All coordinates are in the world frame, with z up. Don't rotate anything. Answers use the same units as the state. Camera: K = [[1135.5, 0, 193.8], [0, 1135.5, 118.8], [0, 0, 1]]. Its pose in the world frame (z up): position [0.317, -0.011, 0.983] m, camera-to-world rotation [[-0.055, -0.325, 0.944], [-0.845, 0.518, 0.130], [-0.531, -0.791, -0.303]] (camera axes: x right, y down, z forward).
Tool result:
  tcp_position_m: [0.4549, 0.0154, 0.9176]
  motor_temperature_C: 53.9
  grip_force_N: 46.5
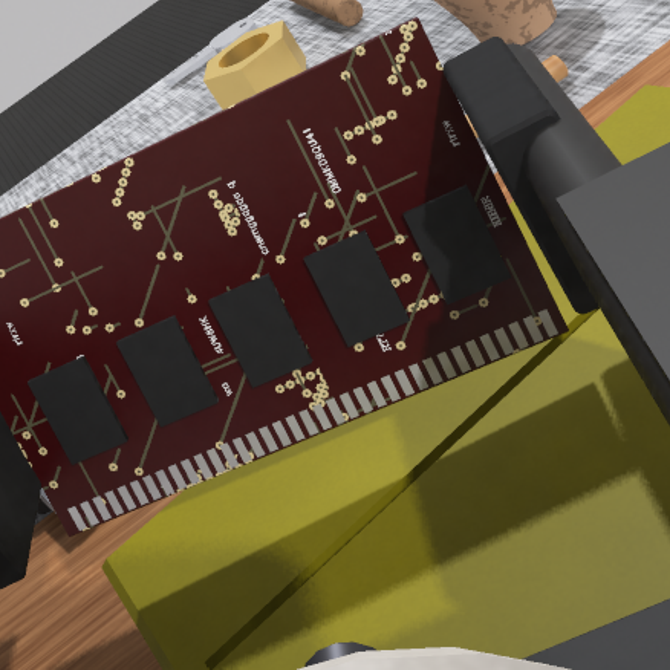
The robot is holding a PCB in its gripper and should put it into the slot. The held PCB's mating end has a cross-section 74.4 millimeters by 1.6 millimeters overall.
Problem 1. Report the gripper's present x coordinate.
0.4549
